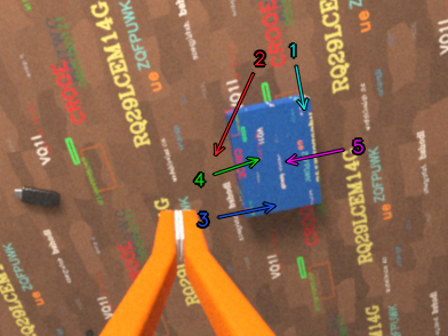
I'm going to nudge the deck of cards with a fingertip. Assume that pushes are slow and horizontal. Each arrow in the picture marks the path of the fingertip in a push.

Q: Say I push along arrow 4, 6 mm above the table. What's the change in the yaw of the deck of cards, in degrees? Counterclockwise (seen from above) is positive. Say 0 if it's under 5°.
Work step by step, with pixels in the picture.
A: The push goes from [214, 174] to [257, 159].
In the picture, it goes mostly right.
The center of mass is at [273, 157].
The push's line passes through the center of mass.
Pushing right, through the center of mass, slides it with almost no turn.
Answer: 0
